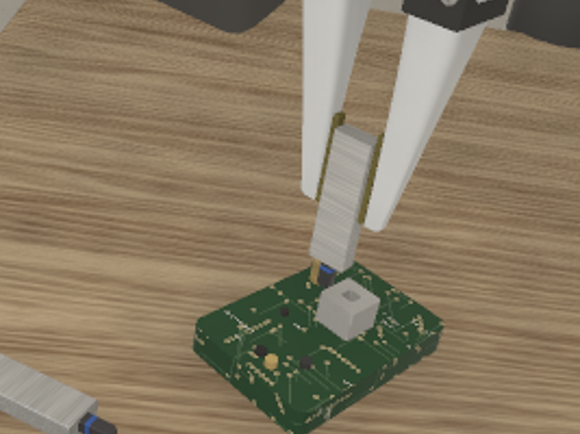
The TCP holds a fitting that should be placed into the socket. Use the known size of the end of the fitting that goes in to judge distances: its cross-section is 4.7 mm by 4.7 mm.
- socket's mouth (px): (351, 295)
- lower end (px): (324, 284)
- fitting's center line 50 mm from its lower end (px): (354, 154)
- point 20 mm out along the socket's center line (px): (363, 247)
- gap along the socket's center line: 2.4 mm
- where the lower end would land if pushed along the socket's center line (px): (323, 290)
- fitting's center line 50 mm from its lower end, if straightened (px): (355, 155)
